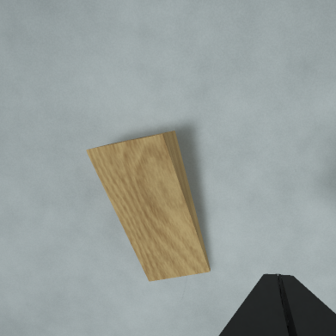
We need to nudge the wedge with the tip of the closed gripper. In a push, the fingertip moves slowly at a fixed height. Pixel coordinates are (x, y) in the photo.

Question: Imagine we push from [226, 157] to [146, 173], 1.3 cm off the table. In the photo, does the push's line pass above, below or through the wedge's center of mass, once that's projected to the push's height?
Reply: Above it

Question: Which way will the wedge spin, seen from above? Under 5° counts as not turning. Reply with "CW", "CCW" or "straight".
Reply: CCW
